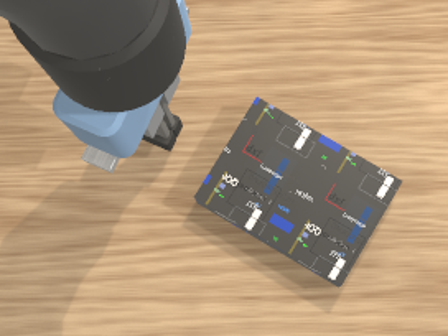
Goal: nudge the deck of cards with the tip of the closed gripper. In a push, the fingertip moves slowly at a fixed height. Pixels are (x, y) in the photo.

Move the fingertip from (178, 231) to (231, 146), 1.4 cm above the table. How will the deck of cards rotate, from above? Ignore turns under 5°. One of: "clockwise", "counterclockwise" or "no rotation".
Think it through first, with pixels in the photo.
In the photo, it goes mostly up.
The center of mass is at (297, 192).
The push's line passes left of the center of mass.
Pushing up, left of the center of mass, turns it clockwise.
Answer: clockwise
